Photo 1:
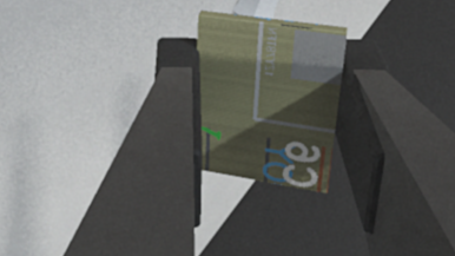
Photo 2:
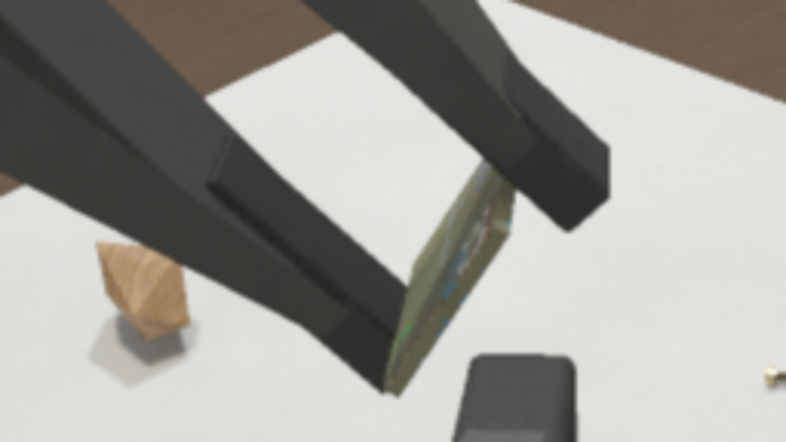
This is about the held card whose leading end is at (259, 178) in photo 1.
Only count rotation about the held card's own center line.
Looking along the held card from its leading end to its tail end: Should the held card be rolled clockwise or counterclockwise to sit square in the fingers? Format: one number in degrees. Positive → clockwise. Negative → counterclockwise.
+13

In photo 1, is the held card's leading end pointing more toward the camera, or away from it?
away

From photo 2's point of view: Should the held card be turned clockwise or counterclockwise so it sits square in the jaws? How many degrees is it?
clockwise, 13°

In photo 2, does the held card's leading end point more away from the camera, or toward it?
toward
